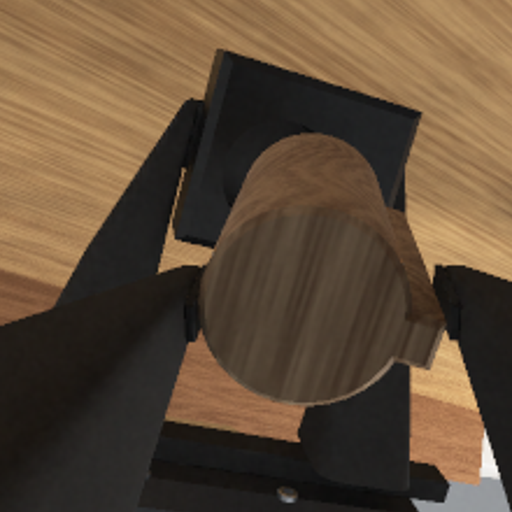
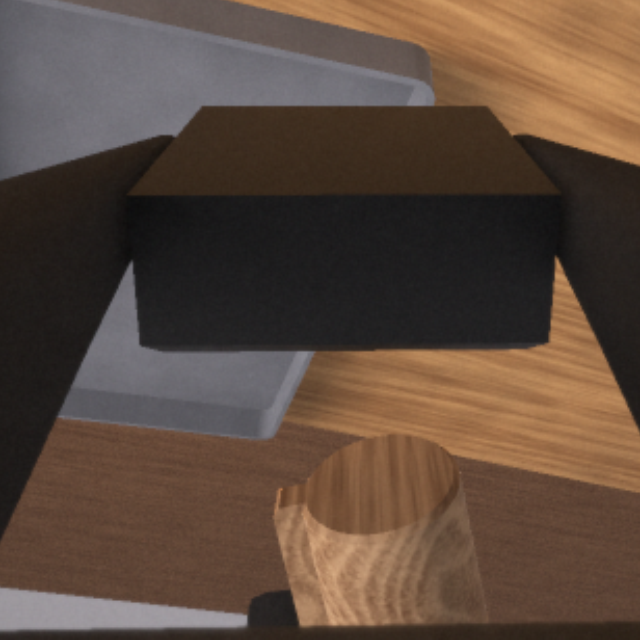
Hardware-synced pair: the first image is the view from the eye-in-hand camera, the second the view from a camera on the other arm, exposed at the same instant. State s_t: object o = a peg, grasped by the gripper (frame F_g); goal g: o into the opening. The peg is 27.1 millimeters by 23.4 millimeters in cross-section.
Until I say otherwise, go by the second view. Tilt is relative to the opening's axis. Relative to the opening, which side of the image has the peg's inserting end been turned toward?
Left
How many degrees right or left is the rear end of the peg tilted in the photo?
12° right.
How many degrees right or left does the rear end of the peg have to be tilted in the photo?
12° left.
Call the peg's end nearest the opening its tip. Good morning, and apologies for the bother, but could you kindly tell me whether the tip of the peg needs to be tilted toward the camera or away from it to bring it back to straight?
Toward
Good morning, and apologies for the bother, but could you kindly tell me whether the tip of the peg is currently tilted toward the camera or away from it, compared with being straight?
Away
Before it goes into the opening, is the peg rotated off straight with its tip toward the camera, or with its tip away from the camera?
It's rotated with its tip away from the camera.
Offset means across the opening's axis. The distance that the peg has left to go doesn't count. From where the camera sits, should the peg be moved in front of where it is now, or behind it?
in front
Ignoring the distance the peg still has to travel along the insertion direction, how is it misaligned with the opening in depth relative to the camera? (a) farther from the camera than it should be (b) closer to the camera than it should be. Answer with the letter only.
a
